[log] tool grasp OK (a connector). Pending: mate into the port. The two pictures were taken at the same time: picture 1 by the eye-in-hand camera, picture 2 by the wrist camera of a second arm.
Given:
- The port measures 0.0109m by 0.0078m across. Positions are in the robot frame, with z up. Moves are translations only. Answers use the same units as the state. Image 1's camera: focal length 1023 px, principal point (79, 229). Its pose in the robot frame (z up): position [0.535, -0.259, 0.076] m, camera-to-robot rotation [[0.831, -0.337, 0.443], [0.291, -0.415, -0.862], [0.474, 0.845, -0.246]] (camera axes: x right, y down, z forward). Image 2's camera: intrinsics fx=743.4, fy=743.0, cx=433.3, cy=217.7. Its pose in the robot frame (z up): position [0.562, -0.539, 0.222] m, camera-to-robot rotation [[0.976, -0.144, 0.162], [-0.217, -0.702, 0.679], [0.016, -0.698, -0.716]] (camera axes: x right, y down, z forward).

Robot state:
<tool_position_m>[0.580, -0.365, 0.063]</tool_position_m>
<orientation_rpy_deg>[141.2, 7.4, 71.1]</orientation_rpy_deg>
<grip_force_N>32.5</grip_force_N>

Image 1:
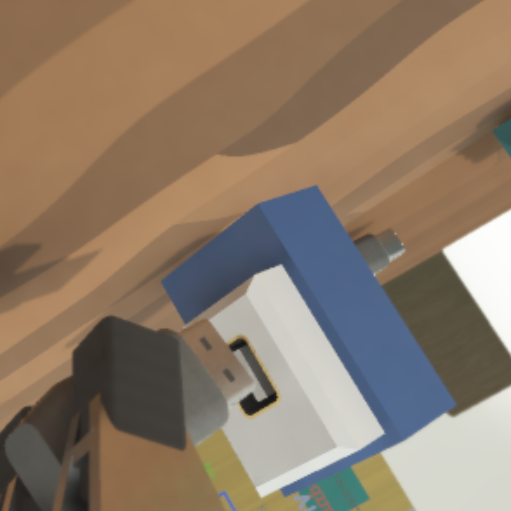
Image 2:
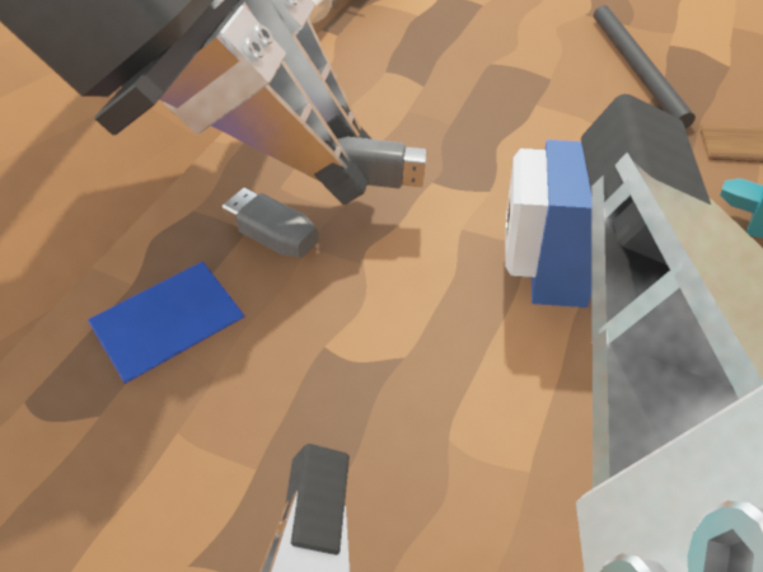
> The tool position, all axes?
[0.580, -0.365, 0.063]
